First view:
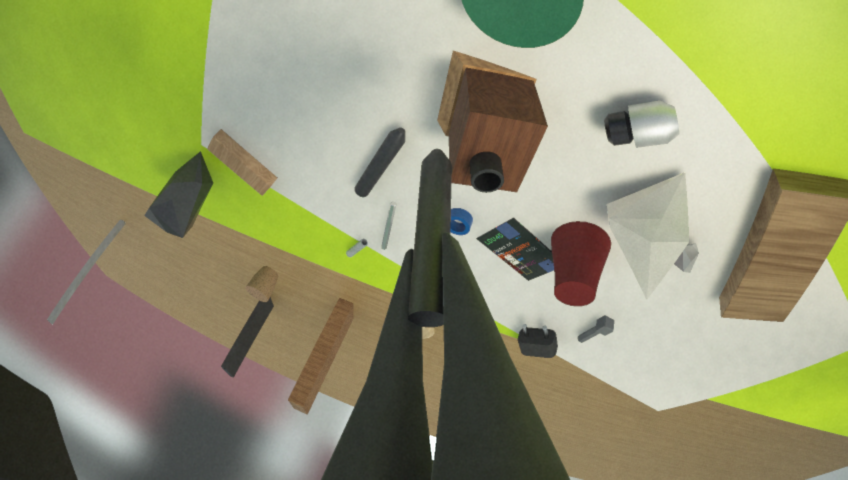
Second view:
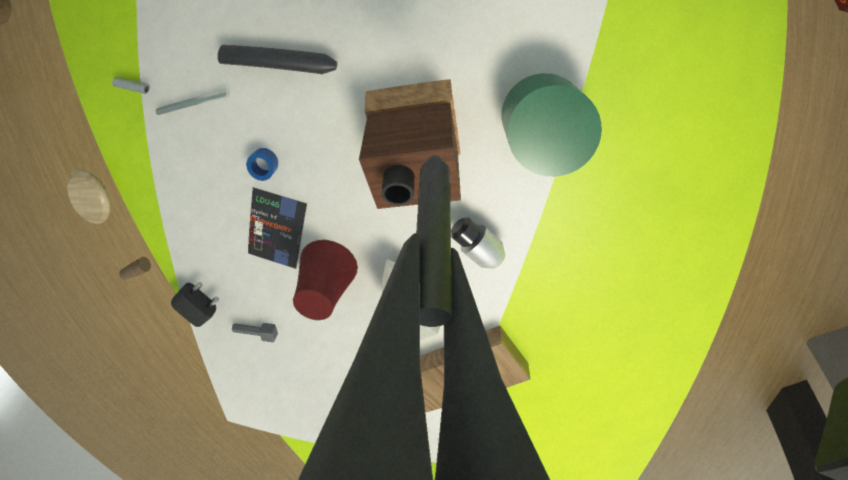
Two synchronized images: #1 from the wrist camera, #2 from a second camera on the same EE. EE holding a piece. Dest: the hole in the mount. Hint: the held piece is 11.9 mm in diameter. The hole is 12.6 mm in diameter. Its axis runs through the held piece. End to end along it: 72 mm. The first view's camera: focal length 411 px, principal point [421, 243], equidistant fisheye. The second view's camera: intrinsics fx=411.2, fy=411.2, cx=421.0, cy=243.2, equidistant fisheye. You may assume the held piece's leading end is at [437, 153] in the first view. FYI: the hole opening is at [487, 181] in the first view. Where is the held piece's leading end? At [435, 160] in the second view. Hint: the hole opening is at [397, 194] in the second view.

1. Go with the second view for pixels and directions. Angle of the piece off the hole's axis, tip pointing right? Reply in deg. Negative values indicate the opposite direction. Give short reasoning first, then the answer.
Tip at [435, 160]
50 mm back along its center line: [432, 259]
If it were straight, that would be at [435, 261]
The difference has a component of 3.0 px left
At about 3.07 px/mm, that's 3.0 / 3.07 = 1.0 mm
Its tail end leans asin(1.0 / 50) = 1° that way, so its tip points right
Answer: 1

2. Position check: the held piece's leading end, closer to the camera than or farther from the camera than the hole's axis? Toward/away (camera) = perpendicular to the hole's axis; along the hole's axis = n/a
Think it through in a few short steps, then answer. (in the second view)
The second view: tip at [435, 160], hole at [397, 194]
The first view: tip at [437, 153], hole at [487, 181]
Let g be the gap along the axis, d the offset away from the second view's camera, and s the offset to the right in the second view
s ≈ 15.9 mm
In the second view it looks -15.3 mm out along the axis: 0.72 g + 0.69 d - 0.04 s = -15.3
In the first view it looks -18.7 mm across the axis (right is positive): 0.85 d + 0.53 s = -18.7
Solving: g = 10.2 mm, d = -31.9 mm
Answer: closer

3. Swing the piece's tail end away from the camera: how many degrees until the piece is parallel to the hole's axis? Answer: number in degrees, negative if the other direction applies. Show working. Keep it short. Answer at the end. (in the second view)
If it were straight, the piece would be seen about 41° from end-on
It's seen about 39° from end-on
Its tail end leans 41 - 39 = 2° closer to the camera, so its tip points farther from the camera
Answer: 2

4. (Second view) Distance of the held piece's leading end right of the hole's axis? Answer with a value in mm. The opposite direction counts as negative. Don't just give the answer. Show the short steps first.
Tip at [435, 160], hole at [397, 194]
Gap along the axis ≈ 10.4 mm
Pushed straight in, it lands at [435, 144]
Its miss has a component of 35.2 px right
Scale that way ≈ 2.22 px/mm
Offset = 35.2 / 2.22 = 15.9 mm
Answer: 15.9

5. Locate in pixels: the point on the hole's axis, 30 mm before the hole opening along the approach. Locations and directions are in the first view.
[492, 233]

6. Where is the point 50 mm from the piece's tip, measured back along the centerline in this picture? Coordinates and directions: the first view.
[431, 258]

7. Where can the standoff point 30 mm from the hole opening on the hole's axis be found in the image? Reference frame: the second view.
[393, 244]

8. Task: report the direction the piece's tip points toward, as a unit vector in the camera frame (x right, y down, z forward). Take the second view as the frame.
[0.04, -0.78, 0.63]

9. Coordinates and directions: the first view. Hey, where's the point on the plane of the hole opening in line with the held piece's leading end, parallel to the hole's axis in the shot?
[437, 136]

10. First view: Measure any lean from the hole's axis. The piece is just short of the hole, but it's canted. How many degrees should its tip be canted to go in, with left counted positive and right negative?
+2°

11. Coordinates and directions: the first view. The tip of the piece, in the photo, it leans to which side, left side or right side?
right
